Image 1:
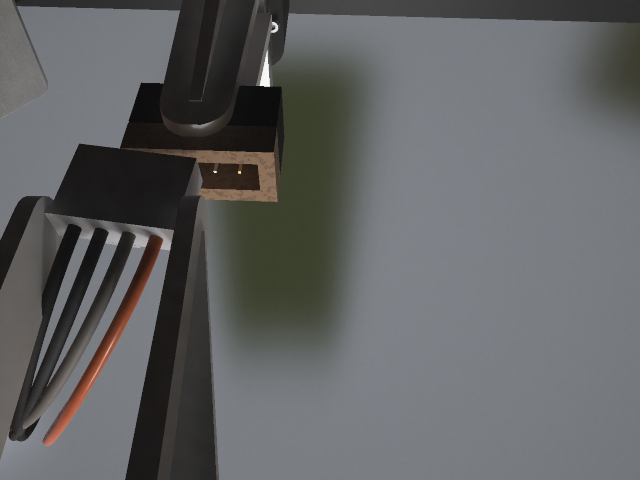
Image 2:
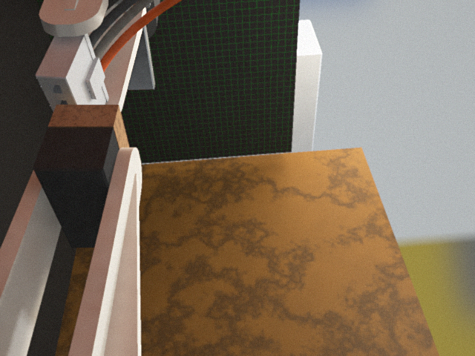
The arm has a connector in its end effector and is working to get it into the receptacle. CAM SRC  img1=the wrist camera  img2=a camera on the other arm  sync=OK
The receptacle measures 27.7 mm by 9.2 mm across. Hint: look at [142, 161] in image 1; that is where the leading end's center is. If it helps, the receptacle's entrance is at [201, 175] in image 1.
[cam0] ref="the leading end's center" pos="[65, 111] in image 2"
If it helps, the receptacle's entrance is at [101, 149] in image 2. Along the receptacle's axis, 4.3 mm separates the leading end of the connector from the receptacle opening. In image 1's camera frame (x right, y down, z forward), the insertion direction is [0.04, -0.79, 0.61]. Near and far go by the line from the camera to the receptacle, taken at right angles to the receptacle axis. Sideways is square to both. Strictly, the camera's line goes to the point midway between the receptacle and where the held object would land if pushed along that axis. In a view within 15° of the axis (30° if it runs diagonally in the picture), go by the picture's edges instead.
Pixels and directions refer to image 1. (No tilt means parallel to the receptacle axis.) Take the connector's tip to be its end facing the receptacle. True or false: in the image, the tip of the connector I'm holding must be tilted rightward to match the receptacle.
False

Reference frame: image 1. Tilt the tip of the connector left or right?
Left

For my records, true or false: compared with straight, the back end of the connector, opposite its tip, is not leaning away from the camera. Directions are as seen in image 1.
False

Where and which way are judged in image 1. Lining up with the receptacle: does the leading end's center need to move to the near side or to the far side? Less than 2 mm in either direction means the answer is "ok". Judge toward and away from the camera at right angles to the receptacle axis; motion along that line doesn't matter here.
Far side

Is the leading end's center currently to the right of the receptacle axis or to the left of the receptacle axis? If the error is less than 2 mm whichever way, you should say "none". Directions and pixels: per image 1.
Left

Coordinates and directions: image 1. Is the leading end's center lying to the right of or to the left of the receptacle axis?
Left
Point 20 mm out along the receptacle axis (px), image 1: [188, 241]
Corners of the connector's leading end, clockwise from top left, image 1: [79, 142], [196, 157], [203, 180], [91, 166]
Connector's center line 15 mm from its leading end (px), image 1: [121, 216]
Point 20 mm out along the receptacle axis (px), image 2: [112, 106]
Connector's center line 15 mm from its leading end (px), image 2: [80, 74]
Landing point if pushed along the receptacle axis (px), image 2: [62, 121]
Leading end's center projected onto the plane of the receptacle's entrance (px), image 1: [146, 148]
